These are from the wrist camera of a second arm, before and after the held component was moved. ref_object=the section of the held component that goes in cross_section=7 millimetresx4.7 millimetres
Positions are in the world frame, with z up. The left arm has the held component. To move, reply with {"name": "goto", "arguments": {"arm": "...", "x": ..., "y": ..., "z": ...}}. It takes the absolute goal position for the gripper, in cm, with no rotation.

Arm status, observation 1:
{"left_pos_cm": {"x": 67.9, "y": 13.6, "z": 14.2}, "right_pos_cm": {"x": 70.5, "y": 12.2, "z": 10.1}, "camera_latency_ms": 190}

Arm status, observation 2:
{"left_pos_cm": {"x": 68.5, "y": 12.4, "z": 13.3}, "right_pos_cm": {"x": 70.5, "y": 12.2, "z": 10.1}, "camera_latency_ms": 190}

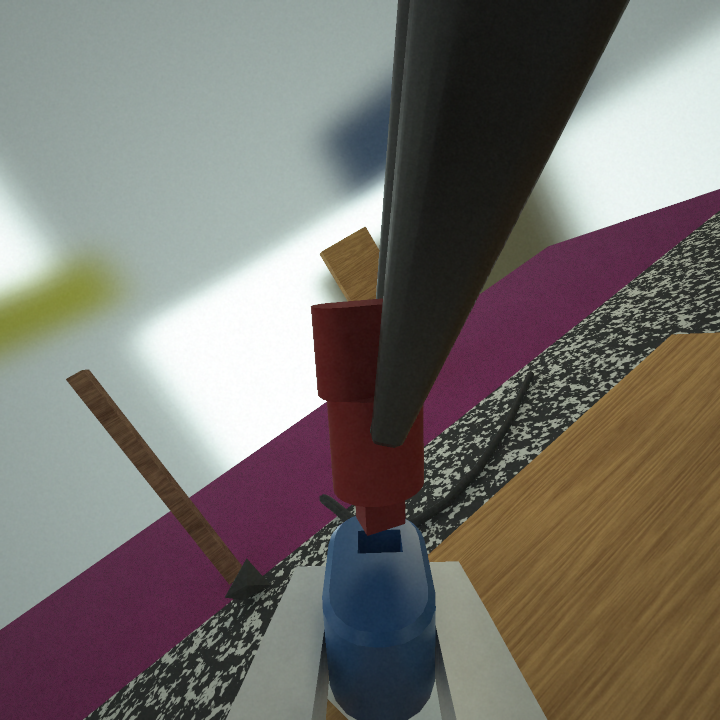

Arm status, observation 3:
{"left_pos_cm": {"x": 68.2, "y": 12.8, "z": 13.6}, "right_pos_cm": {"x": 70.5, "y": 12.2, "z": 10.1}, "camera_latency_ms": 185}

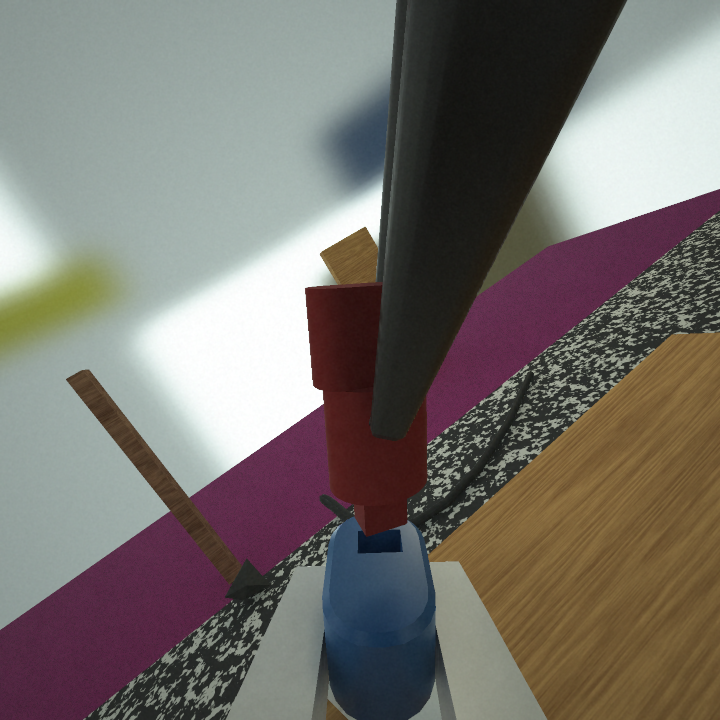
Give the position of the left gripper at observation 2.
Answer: {"x": 68.5, "y": 12.4, "z": 13.3}

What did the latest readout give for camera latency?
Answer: 185 ms
